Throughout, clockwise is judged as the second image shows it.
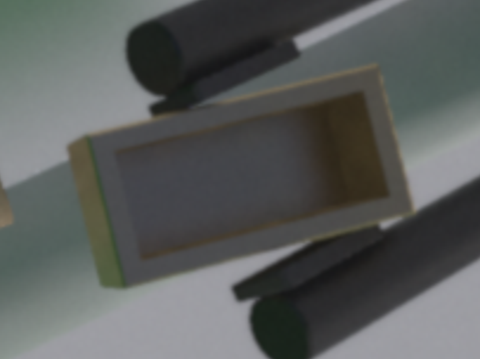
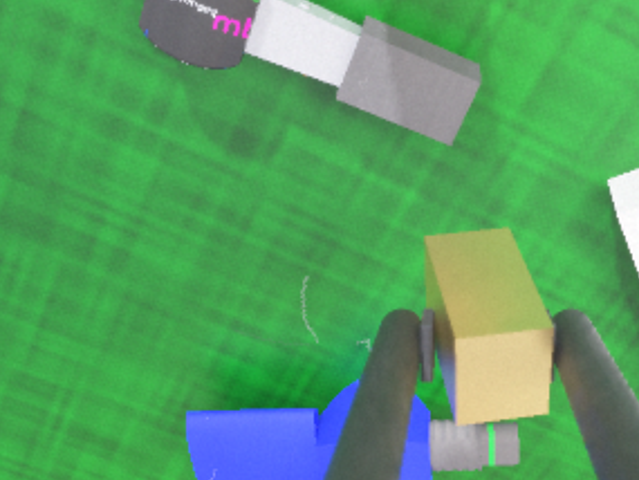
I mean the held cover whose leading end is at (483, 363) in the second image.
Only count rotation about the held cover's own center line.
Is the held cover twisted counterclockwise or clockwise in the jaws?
counterclockwise
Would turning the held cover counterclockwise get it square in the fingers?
no
